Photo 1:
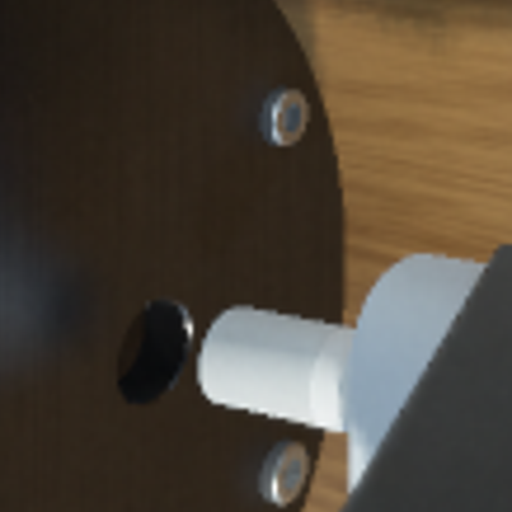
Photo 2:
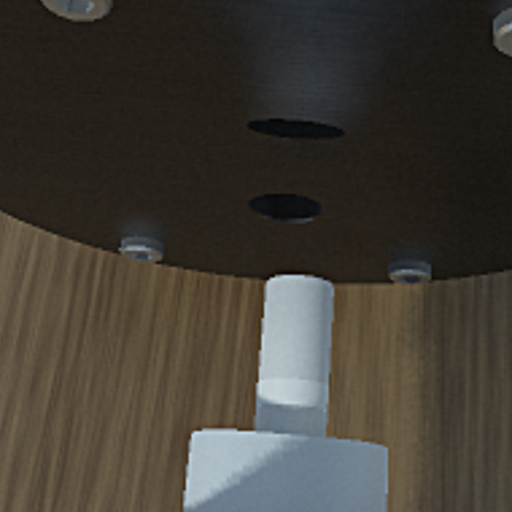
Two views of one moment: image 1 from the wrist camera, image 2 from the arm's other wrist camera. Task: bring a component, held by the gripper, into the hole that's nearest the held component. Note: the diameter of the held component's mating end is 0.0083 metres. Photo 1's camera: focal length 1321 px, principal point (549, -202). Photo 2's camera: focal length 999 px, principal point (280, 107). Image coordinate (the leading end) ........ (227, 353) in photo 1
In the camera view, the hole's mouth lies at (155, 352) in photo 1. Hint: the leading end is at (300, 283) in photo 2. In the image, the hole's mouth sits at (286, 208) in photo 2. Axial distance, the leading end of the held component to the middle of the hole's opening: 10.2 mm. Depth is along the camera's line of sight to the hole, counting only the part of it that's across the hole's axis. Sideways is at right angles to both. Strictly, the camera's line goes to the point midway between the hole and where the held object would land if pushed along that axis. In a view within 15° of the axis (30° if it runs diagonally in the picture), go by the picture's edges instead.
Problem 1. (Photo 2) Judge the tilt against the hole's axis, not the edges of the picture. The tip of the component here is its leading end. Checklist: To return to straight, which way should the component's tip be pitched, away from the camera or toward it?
The tip should be pitched 2.3° away from the camera.
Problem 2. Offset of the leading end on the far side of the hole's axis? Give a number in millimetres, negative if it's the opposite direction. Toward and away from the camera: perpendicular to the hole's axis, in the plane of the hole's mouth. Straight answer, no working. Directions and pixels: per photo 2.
-1.4
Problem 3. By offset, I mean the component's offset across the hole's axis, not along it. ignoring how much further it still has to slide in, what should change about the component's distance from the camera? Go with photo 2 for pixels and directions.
make it farther
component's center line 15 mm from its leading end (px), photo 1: (365, 383)
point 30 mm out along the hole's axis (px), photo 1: (417, 418)
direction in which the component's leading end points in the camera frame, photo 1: [-0.91, 0.00, 0.42]
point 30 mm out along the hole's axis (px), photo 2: (266, 453)
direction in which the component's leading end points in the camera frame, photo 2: [0.07, -0.90, 0.42]
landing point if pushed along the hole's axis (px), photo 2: (305, 205)
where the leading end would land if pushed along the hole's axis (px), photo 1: (144, 332)
